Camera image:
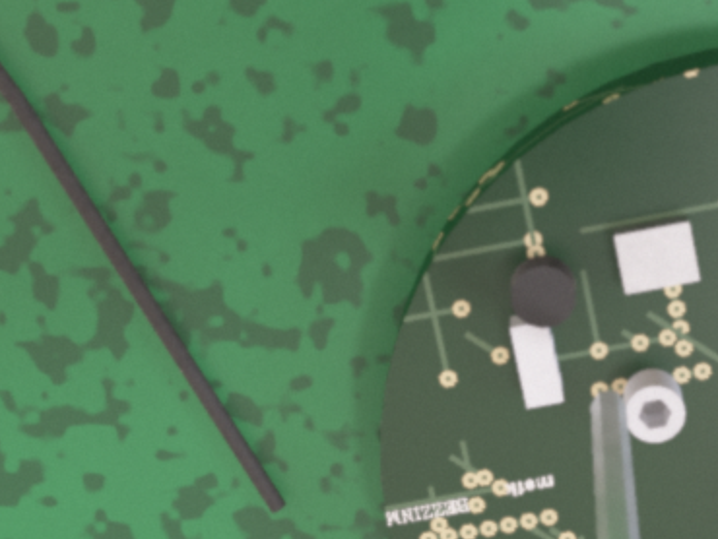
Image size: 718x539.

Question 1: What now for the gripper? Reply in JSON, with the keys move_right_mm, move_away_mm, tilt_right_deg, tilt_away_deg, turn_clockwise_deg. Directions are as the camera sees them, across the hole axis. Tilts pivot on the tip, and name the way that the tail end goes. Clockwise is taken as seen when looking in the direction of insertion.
{"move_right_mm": 4.6, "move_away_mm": 6.8, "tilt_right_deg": 1, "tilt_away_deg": 0, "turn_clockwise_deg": -9}
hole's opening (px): (655, 414)
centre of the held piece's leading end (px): (608, 404)
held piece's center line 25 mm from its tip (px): (616, 517)
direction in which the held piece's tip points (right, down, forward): [0.00, -0.25, 0.97]
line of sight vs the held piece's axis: 22 deg
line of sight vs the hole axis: 22 deg
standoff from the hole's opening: 12.4 mm
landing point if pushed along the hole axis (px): (604, 360)
